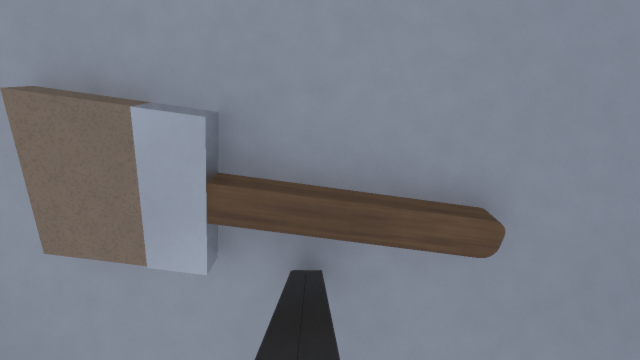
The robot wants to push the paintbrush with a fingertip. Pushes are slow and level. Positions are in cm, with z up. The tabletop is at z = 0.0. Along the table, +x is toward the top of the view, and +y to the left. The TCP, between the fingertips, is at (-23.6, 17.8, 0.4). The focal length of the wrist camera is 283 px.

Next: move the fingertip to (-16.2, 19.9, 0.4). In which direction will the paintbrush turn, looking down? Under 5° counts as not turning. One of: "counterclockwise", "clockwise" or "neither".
counterclockwise

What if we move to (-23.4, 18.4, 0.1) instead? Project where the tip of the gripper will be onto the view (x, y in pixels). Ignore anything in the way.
(294, 269)

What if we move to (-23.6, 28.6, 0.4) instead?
(82, 275)

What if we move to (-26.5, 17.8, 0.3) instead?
(308, 320)

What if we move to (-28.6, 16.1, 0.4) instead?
(339, 353)
